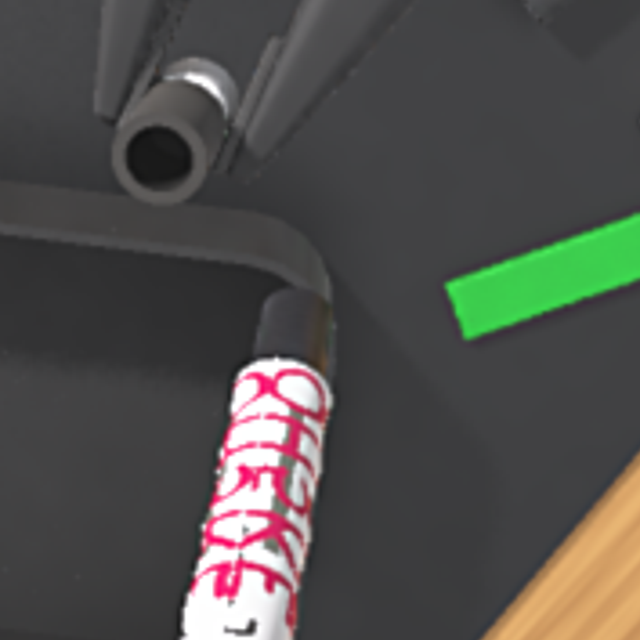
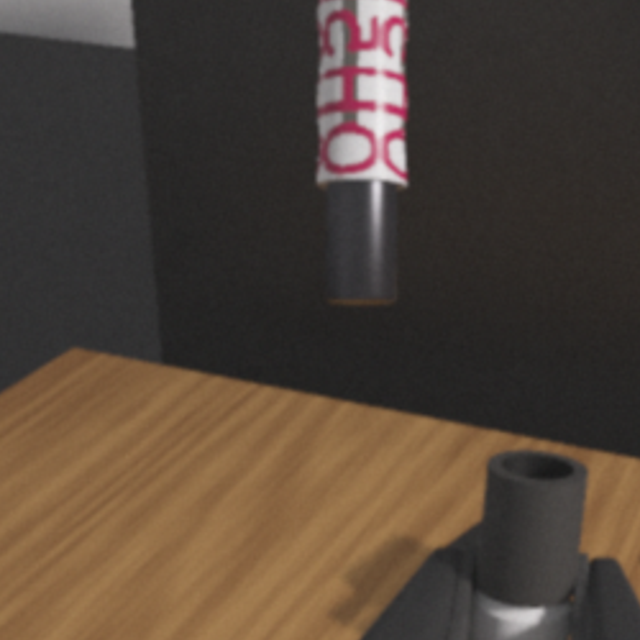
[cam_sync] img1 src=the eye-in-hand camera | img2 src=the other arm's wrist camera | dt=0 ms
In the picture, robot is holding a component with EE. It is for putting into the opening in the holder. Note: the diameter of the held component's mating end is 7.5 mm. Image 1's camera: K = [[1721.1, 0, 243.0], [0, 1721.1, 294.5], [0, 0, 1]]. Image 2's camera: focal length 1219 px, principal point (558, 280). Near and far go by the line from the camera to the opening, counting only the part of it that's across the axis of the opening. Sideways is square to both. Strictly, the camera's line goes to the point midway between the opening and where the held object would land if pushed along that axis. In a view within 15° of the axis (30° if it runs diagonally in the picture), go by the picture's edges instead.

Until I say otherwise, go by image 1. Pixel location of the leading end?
(298, 313)
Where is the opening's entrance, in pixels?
(159, 158)
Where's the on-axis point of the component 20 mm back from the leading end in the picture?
(272, 449)
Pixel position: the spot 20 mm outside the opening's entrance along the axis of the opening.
(119, 222)
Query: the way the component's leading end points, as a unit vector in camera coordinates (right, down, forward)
[0.15, -0.65, 0.75]
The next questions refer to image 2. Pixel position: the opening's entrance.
(537, 466)
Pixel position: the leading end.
(361, 301)
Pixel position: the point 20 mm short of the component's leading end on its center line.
(362, 117)
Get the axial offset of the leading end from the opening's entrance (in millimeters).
15.1
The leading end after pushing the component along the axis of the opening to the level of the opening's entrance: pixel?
(350, 436)
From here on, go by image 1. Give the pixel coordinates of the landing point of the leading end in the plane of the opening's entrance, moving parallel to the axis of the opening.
(315, 259)
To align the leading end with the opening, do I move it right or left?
left
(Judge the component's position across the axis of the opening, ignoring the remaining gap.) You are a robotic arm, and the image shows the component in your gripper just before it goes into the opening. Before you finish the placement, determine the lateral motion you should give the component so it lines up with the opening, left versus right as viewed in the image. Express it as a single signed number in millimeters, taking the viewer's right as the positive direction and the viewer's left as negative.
-20.7 mm
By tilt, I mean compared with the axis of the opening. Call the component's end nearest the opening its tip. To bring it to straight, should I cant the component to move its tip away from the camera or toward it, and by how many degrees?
Tip away from the camera, 16°
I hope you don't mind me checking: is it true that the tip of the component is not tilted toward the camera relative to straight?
No
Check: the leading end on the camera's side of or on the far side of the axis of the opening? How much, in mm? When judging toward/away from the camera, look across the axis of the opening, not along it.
3.1 mm to the far side
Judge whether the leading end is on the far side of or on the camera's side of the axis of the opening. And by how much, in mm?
3.1 mm to the far side
